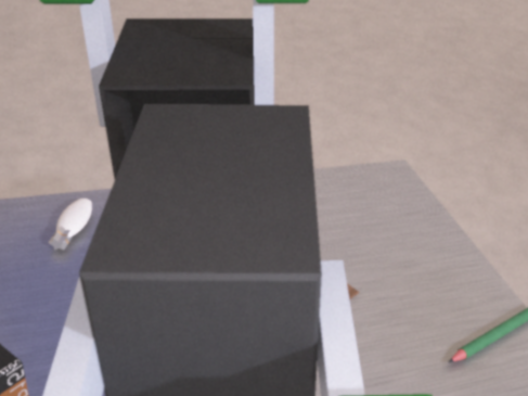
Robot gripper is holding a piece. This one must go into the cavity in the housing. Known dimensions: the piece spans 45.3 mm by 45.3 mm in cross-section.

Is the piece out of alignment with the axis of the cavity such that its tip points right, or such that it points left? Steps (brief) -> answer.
Tip at (230, 175)
50 mm back along its center line: (217, 278)
If it were straight, that would be at (224, 284)
The difference has a component of 7.9 px left
At about 4.19 px/mm, that's 7.9 / 4.19 = 1.9 mm
Its tail end leans asin(1.9 / 50) = 2° that way, so its tip points right
=> right
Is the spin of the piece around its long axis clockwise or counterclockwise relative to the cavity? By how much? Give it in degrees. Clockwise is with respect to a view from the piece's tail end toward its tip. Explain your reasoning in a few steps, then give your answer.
Across its tip, its midline runs from (156, 174) to (303, 175)
Matched to the cavity, that would run from (156, 174) to (303, 175)
So it's rolled about 0°
=> 0°
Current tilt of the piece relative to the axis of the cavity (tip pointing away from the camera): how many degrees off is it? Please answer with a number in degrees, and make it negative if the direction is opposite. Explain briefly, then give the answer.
Tip at (230, 175)
50 mm back along its center line: (217, 278)
If it were straight, that would be at (224, 284)
The difference has a component of 5.1 px towards the camera
At about 3.2 px/mm, that's 5.1 / 3.2 = 1.6 mm
Its tail end leans asin(1.6 / 50) = 2° that way, so its tip points away from the camera
=> 2
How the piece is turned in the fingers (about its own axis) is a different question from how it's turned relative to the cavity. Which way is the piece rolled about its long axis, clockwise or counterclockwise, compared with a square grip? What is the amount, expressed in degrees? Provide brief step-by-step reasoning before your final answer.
Across its tip, its midline runs from (156, 174) to (303, 175)
Square in the fingers, that would run from (156, 174) to (303, 175)
So it's rolled about 0°
=> 0°
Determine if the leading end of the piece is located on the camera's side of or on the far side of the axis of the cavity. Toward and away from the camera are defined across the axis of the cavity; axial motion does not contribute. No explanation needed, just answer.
camera's side
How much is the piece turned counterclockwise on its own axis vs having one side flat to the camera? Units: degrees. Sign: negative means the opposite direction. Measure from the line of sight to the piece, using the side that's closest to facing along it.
8
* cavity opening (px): (182, 154)
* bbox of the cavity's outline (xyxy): [103, 89, 252, 211]
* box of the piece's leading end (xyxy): [148, 105, 305, 236]
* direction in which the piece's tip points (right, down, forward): [-0.01, -0.60, 0.80]
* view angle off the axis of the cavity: 30°
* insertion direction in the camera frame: [-0.04, -0.63, 0.78]
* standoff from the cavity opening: 29.7 mm
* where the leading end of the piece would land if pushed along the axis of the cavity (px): (232, 128)
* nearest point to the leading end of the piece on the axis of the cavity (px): (175, 202)
